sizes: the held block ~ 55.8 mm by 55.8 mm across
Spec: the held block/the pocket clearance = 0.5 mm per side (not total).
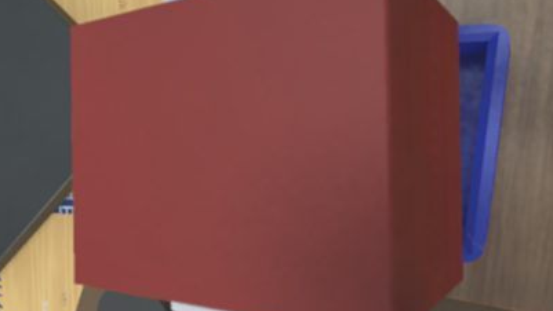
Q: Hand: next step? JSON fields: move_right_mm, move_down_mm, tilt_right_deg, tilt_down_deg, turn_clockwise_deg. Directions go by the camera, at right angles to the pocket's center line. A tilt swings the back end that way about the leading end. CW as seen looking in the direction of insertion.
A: {"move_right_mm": 0.2, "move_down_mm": -3.6, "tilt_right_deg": 4, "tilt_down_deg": 2, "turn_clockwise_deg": 6}
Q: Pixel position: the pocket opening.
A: (350, 139)
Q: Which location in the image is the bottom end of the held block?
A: (315, 154)
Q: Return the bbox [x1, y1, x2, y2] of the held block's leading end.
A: [206, 22, 463, 279]
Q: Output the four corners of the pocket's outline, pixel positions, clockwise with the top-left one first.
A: (259, 51), (488, 39), (462, 247), (245, 216)
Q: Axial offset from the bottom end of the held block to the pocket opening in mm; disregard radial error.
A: Hard to tell from nearly end-on: probably 35 to 57 mm. A look from the side would settle it.
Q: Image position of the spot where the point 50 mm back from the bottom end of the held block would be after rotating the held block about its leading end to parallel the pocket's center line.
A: (248, 160)
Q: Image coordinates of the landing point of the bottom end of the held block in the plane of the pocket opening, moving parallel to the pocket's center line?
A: (349, 151)
